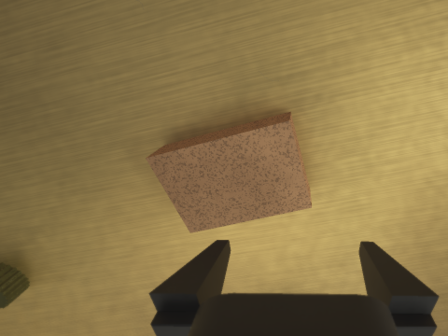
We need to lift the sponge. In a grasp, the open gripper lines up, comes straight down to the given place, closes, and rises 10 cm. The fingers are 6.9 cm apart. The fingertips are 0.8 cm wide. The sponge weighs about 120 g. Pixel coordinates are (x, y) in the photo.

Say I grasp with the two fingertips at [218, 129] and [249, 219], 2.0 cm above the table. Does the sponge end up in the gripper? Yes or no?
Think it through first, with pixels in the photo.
Way in: clear.
The fingers overlap it by 0.6 cm from their tips.
Width at the pads: 6.1 cm
Once gripped, the pads press on it head-on.
Weight: about 120 g
Center of mass: [237, 176], 0.0 cm horizontally from the middle of where it's gripped
The pads can hold that.
Answer: Yes
